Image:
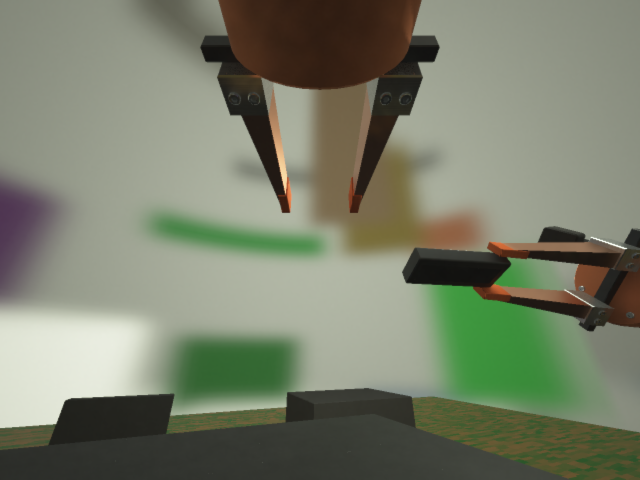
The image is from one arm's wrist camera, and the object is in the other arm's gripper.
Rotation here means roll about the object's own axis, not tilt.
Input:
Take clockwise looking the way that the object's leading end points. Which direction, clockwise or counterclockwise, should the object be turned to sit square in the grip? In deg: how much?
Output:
22 deg clockwise

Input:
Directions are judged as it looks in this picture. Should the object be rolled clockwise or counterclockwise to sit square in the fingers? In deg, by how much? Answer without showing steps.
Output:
22 deg counterclockwise
